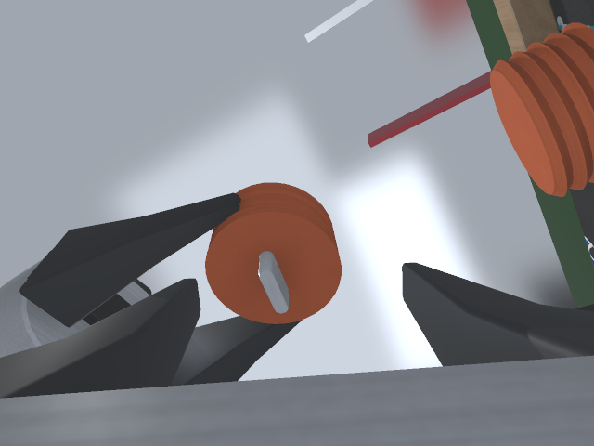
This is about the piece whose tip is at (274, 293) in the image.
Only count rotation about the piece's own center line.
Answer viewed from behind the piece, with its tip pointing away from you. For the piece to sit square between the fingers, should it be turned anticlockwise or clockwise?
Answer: Clockwise
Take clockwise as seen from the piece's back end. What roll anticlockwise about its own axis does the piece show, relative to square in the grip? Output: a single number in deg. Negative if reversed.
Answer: 14
